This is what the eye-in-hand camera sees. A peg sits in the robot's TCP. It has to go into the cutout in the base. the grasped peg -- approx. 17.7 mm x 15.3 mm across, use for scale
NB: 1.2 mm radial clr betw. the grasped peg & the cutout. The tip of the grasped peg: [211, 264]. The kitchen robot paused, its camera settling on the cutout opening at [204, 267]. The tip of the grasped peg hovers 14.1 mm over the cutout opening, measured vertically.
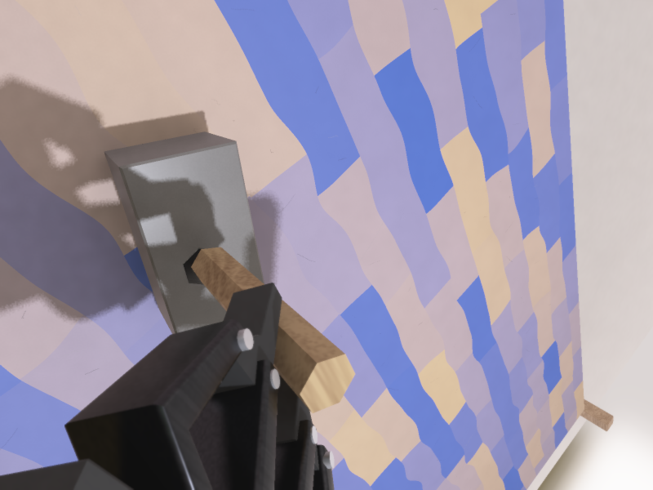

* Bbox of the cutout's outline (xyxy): [184, 249, 223, 285]
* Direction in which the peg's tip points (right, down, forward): [-0.56, -0.30, 0.77]
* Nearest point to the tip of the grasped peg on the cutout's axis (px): [214, 279]
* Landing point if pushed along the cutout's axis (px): [201, 253]

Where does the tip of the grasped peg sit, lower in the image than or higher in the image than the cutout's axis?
Higher

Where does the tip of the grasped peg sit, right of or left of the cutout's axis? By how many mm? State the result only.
Left, 1 mm

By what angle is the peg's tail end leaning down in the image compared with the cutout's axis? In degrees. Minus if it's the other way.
-1.3

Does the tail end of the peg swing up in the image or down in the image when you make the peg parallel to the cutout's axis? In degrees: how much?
Down, 1.3°

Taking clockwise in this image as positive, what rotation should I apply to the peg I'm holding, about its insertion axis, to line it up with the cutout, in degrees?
+16.4°
